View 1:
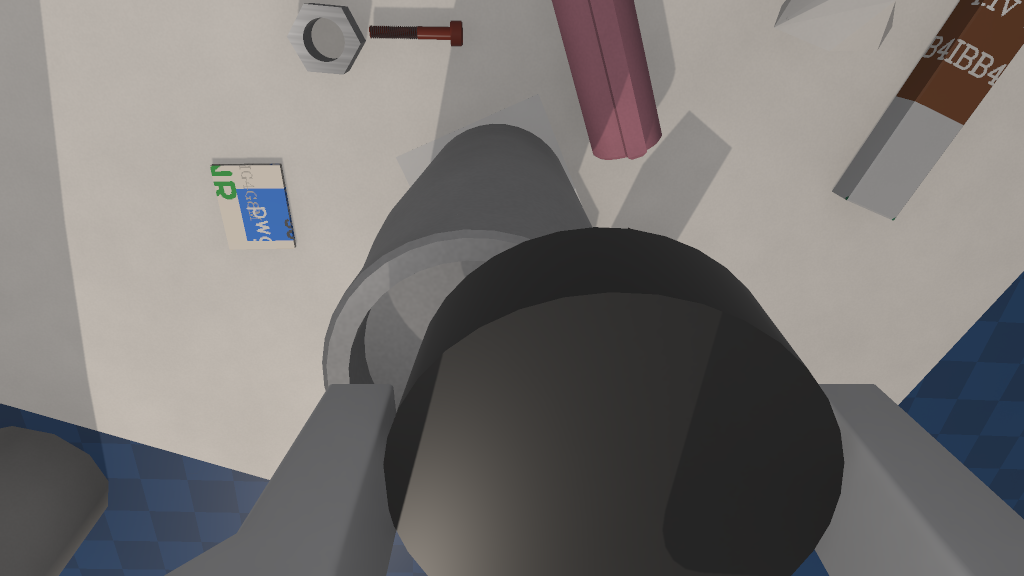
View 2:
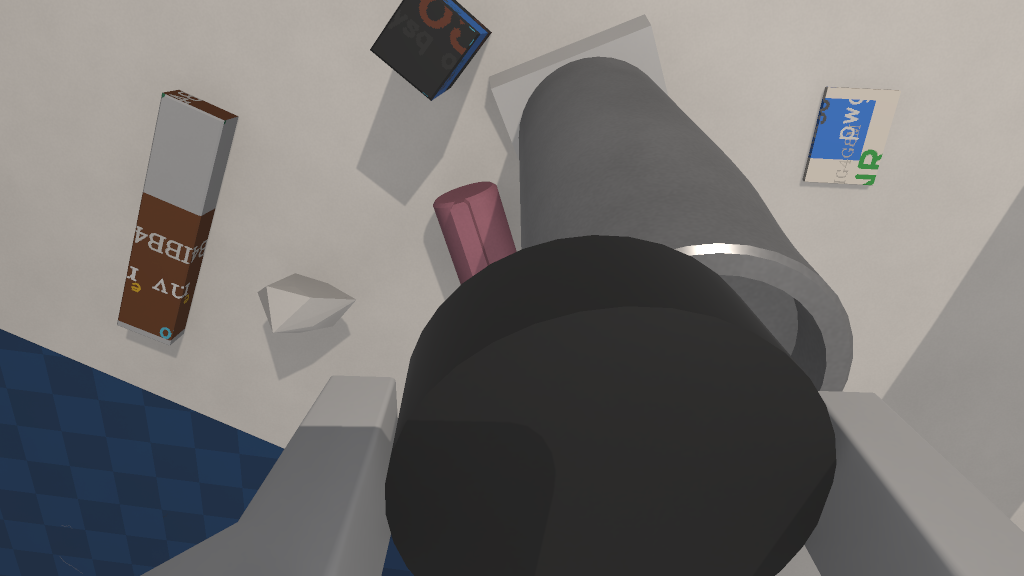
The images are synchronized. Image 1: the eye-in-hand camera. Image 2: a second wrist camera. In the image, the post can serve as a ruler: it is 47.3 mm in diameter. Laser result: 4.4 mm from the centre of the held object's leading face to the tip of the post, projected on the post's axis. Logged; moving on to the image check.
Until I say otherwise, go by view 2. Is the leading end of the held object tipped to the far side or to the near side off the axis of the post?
far side
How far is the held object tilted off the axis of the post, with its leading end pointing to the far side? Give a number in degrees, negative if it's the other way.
3
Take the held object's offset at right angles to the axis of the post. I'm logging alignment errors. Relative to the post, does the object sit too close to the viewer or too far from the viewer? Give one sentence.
It sits too close to the viewer.
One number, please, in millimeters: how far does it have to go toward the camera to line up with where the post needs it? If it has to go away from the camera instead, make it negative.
-5.9 mm
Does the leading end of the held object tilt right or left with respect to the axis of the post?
left
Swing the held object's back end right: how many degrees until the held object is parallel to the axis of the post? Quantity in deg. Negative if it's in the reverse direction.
-4
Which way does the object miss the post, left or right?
left
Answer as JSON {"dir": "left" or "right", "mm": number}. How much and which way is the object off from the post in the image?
{"dir": "left", "mm": 16.2}
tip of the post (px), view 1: (476, 381)
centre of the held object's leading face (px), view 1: (593, 396)
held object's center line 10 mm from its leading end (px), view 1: (599, 442)
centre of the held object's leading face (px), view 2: (585, 401)
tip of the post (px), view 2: (694, 385)
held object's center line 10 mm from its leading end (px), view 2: (597, 448)
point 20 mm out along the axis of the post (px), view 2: (737, 491)
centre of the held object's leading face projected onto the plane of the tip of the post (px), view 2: (582, 382)
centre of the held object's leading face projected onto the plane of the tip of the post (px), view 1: (590, 381)
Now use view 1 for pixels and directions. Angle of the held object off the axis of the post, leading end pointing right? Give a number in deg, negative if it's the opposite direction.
3
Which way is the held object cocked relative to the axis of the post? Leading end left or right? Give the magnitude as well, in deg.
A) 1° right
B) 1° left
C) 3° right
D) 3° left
C
